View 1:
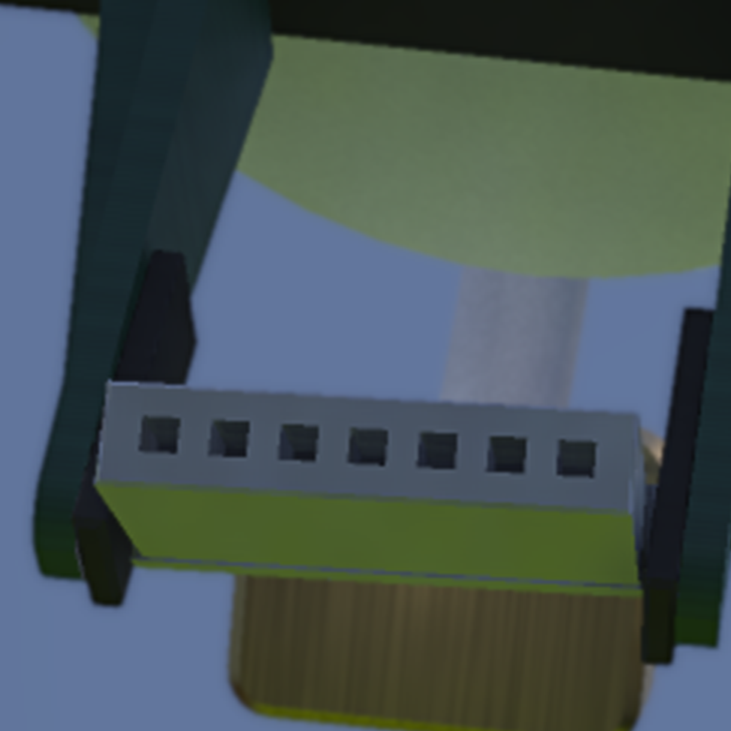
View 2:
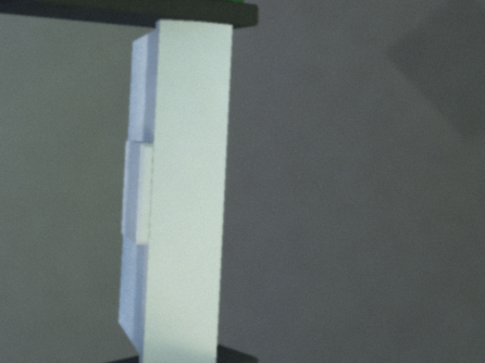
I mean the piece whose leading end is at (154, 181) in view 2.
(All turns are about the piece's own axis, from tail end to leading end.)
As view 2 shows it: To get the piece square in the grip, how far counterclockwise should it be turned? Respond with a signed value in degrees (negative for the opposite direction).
+3
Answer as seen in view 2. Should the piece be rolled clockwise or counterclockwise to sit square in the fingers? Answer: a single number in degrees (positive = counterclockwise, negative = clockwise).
+3
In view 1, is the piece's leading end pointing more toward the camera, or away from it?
toward
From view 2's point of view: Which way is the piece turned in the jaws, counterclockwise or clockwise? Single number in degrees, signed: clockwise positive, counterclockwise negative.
+3
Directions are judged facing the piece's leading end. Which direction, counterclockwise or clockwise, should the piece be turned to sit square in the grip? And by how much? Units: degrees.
clockwise, 3°
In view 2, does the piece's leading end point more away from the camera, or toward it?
away
